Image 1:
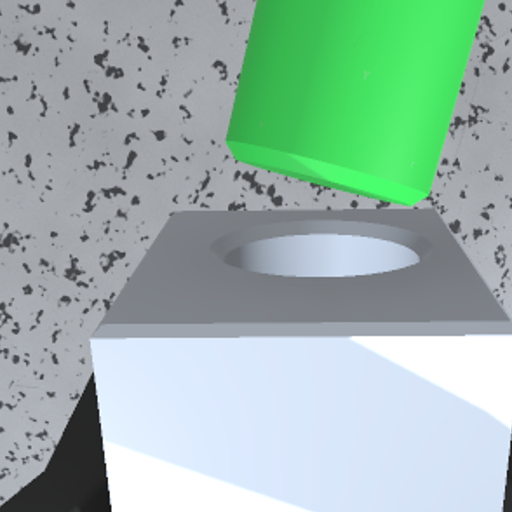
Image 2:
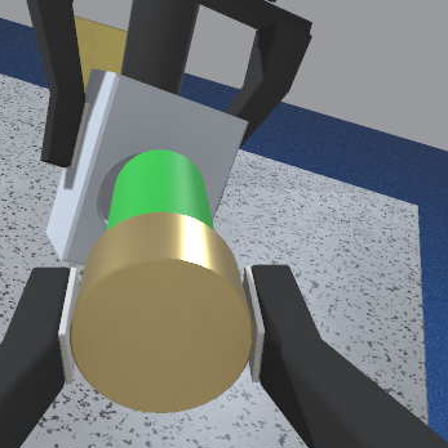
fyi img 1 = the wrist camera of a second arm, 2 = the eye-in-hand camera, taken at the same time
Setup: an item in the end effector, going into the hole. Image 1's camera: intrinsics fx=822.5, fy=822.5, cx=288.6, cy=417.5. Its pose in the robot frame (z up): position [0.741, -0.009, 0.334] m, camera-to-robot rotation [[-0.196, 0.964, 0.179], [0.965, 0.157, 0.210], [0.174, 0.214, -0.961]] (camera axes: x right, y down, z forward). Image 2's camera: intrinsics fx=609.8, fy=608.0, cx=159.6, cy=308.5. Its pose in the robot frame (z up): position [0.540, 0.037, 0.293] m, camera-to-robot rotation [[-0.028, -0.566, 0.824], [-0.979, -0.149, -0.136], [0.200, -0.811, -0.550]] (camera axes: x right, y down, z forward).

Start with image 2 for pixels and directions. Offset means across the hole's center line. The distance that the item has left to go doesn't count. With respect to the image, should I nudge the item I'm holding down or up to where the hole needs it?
down
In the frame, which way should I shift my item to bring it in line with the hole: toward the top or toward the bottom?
bottom
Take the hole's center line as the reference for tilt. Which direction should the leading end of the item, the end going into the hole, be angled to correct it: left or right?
left
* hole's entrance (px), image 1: (321, 245)
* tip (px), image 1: (323, 183)
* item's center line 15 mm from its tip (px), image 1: (351, 75)
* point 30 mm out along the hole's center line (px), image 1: (321, 34)
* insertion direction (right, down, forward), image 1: [0.01, 0.90, 0.44]
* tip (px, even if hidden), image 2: (159, 193)
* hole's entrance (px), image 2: (145, 203)
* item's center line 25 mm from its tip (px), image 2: (160, 221)
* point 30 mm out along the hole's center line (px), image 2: (174, 225)
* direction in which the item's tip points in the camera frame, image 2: [0.00, -0.50, 0.87]
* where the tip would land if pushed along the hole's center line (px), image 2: (150, 186)
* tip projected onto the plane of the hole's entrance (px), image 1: (323, 255)
